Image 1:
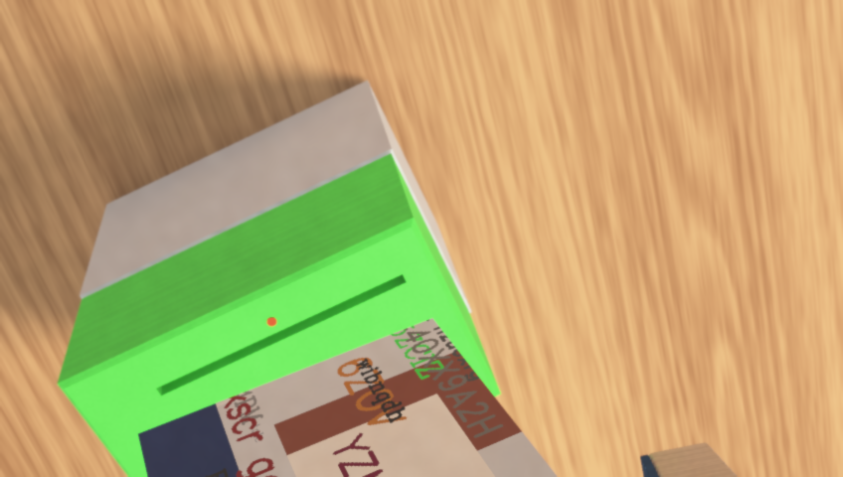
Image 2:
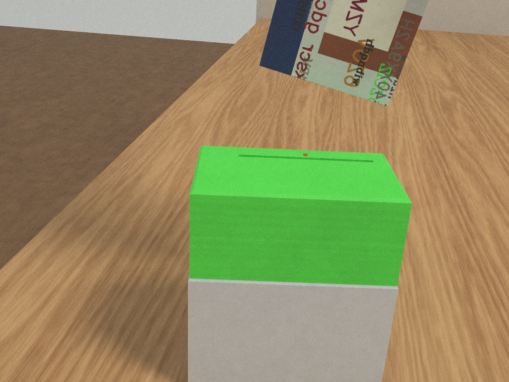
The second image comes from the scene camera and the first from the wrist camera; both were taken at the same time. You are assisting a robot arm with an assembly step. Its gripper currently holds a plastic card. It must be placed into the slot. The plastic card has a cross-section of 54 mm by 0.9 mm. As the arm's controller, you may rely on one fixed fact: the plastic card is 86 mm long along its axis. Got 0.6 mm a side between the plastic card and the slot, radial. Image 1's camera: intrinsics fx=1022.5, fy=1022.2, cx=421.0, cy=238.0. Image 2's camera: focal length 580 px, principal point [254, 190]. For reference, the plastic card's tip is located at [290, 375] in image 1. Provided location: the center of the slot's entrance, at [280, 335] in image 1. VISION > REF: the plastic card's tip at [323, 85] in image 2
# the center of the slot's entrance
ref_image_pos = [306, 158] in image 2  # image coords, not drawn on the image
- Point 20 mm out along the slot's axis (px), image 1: [283, 392]
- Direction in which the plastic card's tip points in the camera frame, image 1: [-0.36, -0.41, 0.84]
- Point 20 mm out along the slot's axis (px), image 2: [310, 111]
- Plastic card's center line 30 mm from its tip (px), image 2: [347, 11]
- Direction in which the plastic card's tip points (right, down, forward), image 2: [-0.25, 0.85, 0.47]
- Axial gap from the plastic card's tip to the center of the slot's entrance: 28.6 mm
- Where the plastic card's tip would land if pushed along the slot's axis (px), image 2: [316, 152]
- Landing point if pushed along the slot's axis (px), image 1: [285, 295]

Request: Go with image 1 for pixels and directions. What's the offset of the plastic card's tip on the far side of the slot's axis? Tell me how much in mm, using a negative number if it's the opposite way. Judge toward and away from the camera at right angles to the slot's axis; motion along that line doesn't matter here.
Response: -9.2

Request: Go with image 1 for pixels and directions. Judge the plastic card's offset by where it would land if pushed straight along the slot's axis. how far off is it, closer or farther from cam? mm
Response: closer, 9.2 mm

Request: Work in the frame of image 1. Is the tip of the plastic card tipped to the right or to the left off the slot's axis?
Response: Left

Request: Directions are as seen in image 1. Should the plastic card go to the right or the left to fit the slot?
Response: It should go to the left.

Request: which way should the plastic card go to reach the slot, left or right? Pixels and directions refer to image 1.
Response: left

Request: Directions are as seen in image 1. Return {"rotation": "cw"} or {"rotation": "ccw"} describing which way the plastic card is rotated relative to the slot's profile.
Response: {"rotation": "cw"}

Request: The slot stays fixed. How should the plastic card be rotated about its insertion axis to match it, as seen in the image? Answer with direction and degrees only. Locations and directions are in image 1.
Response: counterclockwise 12 degrees
